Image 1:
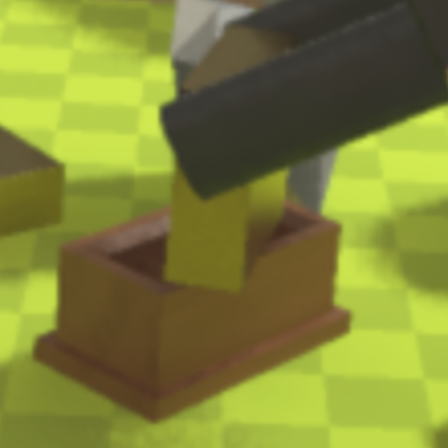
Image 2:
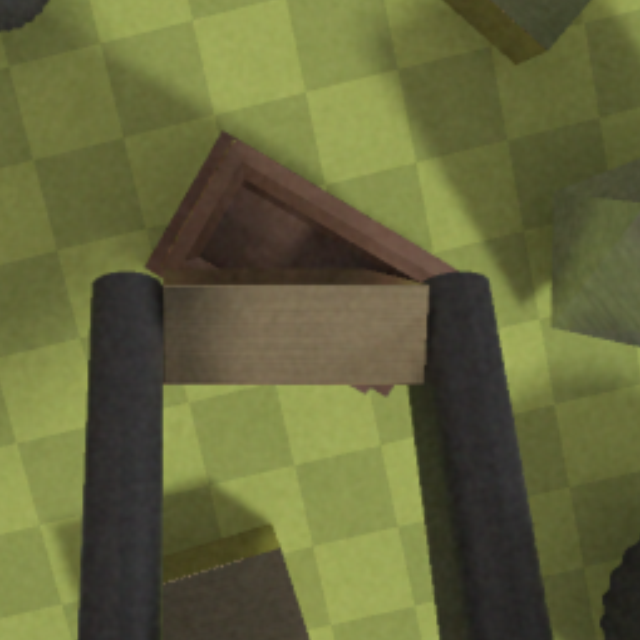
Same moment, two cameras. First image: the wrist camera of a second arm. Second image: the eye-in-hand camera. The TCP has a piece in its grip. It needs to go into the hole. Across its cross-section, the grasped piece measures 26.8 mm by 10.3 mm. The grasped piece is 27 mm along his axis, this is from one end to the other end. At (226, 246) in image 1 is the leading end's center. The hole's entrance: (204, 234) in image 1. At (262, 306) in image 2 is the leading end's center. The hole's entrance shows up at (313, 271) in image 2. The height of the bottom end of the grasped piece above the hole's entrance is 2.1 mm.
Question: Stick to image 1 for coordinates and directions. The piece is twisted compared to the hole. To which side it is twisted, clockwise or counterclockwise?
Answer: Counterclockwise
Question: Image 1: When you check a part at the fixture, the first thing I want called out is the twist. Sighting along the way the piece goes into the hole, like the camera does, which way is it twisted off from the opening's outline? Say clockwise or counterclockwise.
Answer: counterclockwise
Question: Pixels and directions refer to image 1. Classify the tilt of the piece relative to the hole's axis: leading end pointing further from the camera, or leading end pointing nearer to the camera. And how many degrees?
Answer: 0.2° further
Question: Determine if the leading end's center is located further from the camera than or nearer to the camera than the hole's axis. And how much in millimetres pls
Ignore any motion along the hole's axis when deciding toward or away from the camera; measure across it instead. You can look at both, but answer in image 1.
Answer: 7.9 mm nearer
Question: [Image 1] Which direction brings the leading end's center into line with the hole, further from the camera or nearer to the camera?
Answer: further
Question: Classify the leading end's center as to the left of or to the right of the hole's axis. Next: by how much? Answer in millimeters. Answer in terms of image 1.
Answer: 3.1 mm right
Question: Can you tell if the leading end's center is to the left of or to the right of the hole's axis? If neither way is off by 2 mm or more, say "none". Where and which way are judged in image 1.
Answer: right
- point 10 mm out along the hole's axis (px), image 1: (209, 169)
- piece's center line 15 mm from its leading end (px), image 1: (234, 145)
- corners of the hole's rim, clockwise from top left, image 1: (99, 247), (242, 194), (304, 221), (163, 277)
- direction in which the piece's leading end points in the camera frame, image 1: [-0.11, 0.94, 0.33]
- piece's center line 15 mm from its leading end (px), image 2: (278, 320)
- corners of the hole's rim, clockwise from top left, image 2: (245, 178), (426, 284), (378, 360), (199, 257)
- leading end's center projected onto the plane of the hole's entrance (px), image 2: (260, 304)
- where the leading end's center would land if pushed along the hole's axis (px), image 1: (225, 259)
